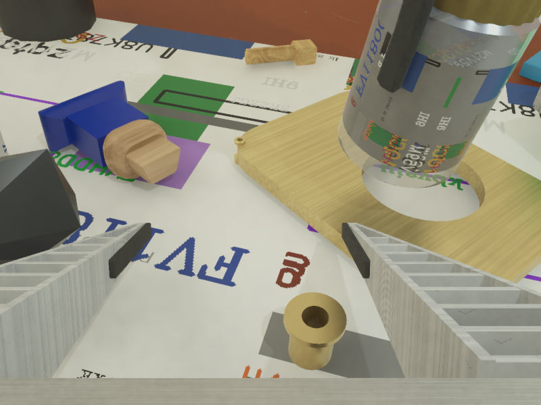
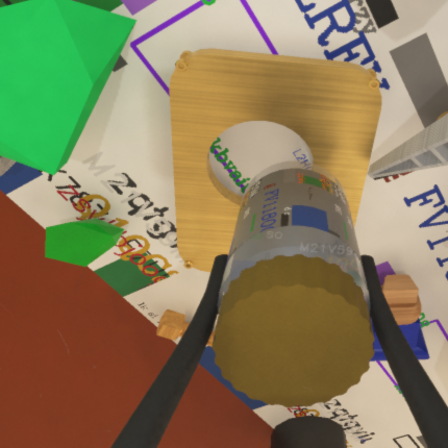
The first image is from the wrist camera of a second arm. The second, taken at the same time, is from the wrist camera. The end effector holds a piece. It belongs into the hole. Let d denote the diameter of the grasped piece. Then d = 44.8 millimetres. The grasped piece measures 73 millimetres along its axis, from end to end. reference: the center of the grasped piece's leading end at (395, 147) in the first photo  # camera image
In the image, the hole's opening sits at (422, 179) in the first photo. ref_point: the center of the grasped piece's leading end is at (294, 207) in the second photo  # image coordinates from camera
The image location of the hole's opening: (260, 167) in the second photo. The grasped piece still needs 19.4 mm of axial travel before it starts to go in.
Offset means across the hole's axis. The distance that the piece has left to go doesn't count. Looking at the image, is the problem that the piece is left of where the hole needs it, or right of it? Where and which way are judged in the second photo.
It's right of it.

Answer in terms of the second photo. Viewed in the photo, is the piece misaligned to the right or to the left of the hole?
Right

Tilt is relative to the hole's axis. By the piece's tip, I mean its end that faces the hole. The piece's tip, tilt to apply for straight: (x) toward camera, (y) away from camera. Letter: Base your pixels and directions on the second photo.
x

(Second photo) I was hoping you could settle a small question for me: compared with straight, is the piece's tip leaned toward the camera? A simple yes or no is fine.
No

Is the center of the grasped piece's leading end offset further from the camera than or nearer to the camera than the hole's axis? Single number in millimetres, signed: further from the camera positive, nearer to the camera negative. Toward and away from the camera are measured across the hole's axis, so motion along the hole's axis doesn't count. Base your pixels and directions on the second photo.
6

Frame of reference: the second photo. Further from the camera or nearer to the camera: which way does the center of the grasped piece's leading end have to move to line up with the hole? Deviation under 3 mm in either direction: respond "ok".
nearer

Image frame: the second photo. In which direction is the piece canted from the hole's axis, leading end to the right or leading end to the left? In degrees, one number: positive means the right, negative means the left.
1
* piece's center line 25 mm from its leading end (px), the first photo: (420, 91)
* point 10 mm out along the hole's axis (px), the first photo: (428, 159)
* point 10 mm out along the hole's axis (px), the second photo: (258, 180)
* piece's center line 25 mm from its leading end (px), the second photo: (294, 241)
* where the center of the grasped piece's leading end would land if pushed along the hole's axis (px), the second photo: (294, 180)
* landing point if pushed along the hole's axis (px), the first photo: (385, 188)
